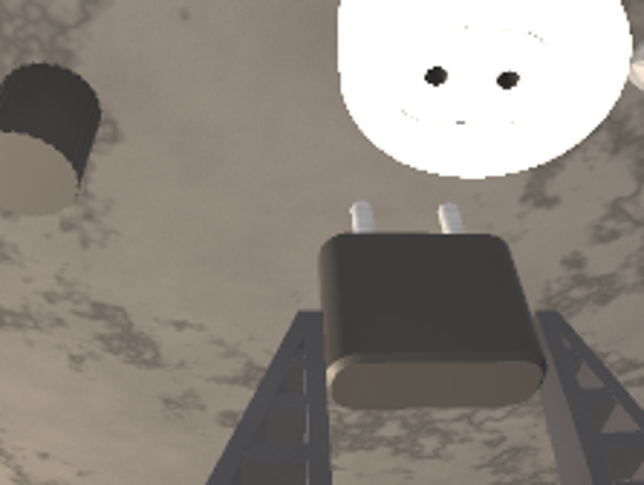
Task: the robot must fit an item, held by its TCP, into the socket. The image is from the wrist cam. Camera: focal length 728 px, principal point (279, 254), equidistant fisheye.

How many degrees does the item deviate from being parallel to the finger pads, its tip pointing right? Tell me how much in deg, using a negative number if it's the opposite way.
0.0
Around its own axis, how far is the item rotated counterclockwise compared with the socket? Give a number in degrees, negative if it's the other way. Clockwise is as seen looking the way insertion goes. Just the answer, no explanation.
-1.6
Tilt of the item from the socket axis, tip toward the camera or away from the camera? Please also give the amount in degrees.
8.1° away
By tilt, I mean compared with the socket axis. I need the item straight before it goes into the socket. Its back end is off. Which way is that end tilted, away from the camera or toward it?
Toward the camera.
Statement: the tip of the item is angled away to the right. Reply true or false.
false
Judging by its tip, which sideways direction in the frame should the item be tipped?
Right
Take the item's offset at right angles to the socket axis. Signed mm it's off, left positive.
21.1 mm
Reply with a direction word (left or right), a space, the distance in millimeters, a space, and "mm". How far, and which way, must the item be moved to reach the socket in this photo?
right 21.1 mm
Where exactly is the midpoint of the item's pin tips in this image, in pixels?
(404, 208)
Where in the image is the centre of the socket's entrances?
(472, 77)
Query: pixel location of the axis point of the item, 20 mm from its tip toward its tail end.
(417, 271)
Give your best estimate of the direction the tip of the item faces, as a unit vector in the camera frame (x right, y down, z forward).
[0.00, -0.67, 0.74]
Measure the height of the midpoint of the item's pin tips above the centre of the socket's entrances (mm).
43.4
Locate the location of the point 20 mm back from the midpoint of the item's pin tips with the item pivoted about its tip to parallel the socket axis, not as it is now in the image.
(411, 282)
